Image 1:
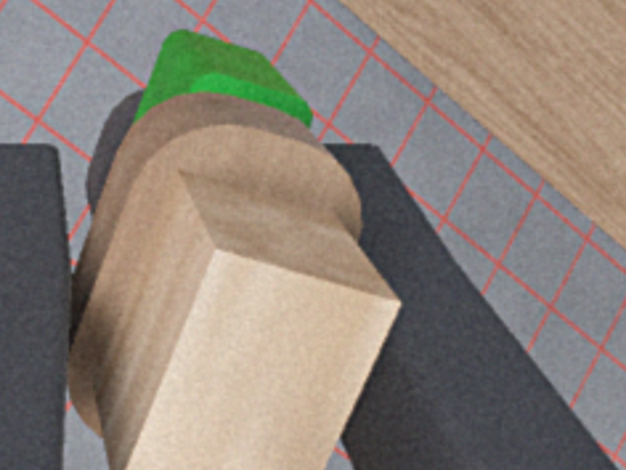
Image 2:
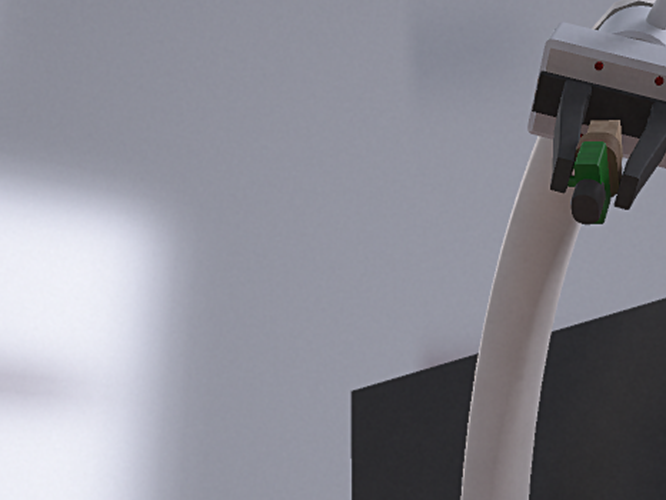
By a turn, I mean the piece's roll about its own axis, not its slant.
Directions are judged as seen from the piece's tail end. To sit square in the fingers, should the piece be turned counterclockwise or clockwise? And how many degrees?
counterclockwise, 17.2°

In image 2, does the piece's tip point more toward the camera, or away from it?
toward

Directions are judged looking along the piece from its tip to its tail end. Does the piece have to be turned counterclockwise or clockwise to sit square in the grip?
clockwise
